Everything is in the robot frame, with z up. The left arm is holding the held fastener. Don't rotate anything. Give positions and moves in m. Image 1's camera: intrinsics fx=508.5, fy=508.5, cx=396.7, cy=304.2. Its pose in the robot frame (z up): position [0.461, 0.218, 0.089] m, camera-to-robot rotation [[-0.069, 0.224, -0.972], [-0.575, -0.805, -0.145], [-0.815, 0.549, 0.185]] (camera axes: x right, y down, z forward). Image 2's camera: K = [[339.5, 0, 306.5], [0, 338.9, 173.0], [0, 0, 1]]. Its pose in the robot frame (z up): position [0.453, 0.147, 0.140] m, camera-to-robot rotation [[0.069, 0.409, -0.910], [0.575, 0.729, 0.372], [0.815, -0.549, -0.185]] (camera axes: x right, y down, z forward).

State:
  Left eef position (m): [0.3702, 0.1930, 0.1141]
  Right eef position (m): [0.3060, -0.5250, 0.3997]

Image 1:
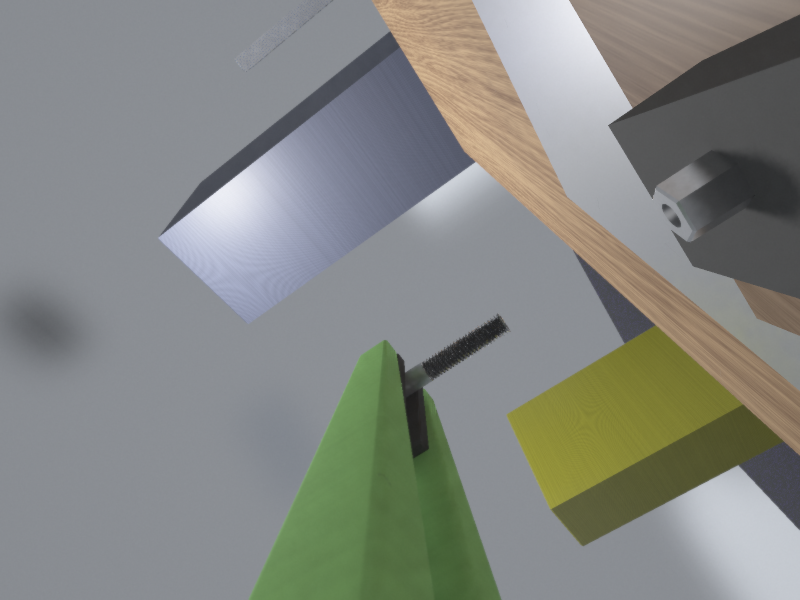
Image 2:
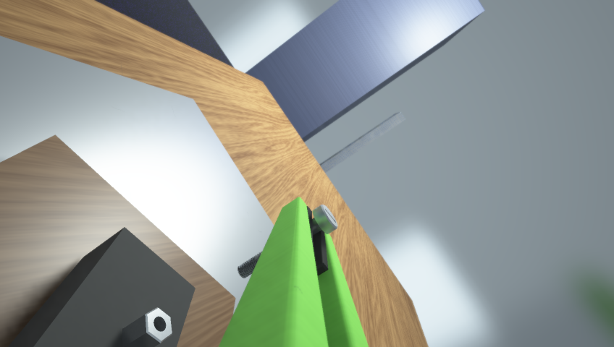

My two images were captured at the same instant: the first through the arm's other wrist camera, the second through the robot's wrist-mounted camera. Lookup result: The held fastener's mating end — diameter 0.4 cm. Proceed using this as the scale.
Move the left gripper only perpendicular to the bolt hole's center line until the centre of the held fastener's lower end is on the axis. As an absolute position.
[0.3701, 0.1930, 0.1141]
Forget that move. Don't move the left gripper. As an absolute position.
[0.3702, 0.1930, 0.1141]
